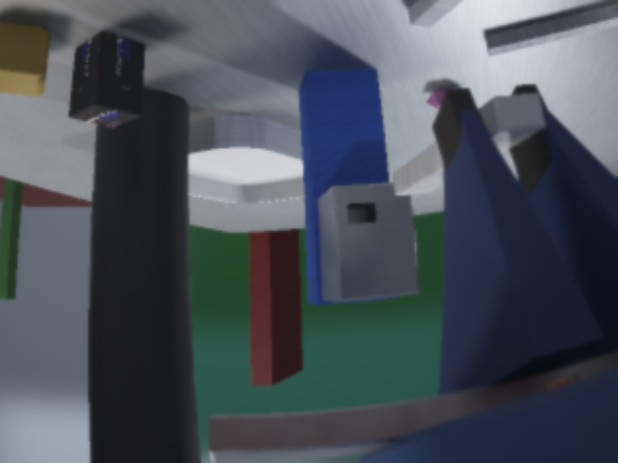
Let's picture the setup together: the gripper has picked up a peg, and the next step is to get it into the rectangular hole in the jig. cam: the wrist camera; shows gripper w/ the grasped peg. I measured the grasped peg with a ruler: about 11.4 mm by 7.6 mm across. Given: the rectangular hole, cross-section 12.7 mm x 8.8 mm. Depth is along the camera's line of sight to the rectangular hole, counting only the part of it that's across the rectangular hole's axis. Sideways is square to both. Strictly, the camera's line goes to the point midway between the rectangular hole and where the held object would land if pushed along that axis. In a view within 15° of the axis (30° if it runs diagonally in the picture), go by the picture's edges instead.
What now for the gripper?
It's lined up and straight, so guide it straight in.
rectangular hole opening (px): [361, 213]
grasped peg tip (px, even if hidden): [410, 183]
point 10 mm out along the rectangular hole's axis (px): [367, 209]
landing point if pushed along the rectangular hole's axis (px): [361, 211]
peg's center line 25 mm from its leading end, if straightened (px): [438, 166]
